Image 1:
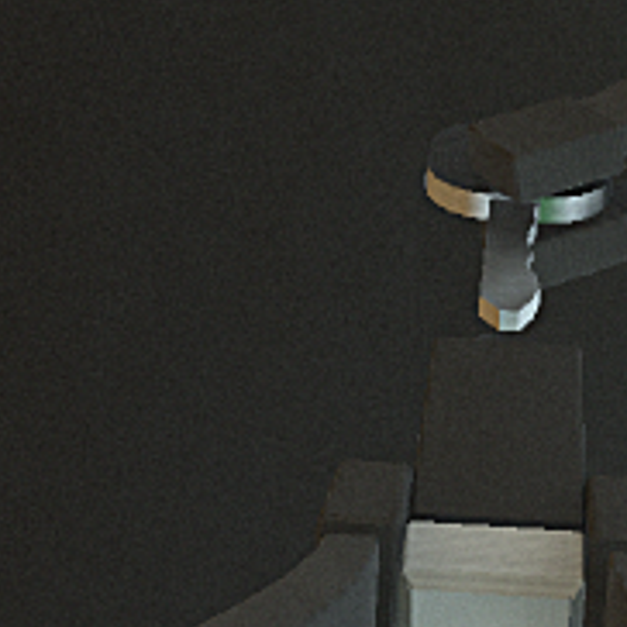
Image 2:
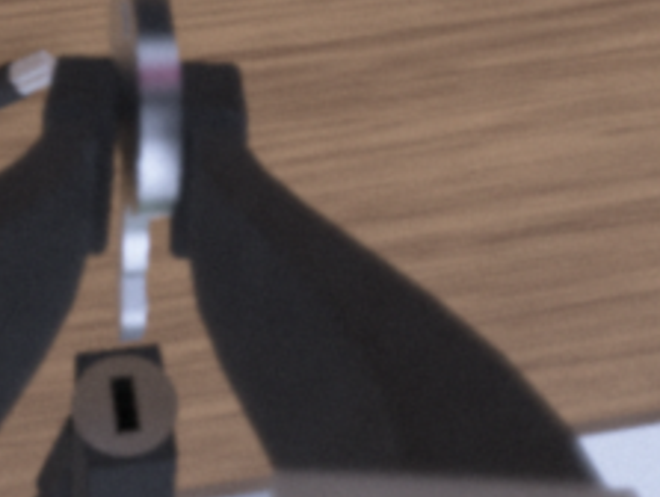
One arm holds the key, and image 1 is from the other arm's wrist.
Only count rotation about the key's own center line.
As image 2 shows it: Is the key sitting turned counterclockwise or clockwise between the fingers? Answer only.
Counterclockwise
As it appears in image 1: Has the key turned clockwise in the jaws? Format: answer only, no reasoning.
Yes
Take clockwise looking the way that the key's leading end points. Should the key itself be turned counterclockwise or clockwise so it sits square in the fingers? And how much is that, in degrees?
Clockwise, 10 degrees
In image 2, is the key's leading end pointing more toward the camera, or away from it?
Away
